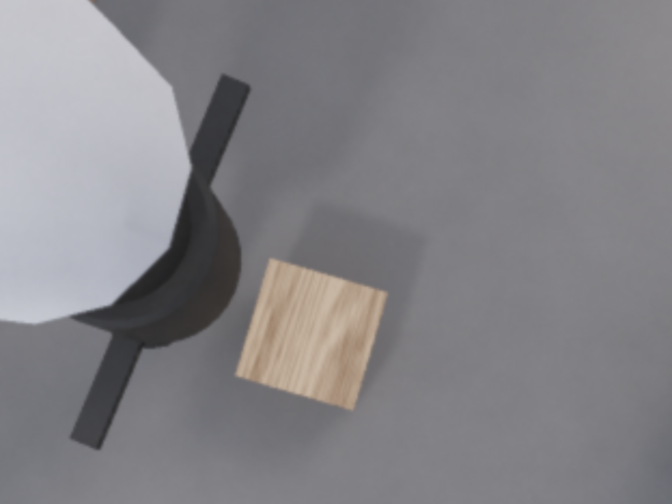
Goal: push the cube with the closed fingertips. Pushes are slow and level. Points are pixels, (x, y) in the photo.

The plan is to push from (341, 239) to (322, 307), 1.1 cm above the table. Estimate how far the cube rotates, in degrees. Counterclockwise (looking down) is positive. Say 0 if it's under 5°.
0
